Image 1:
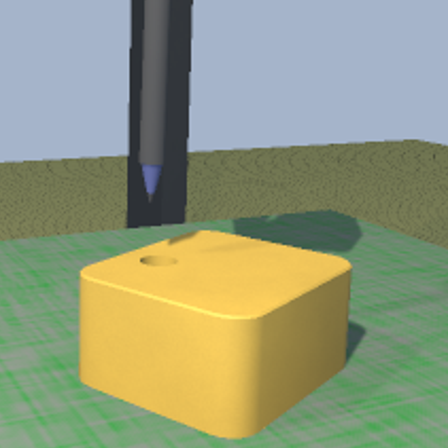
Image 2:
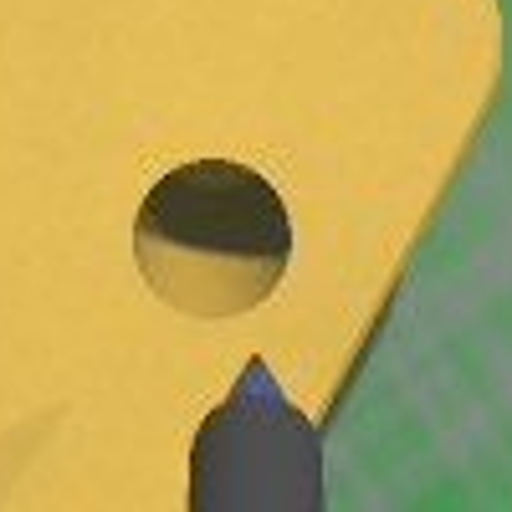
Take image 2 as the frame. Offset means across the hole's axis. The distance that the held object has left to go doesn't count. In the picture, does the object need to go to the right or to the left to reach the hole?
It needs to go to the left.

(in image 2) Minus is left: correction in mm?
-3.3 mm
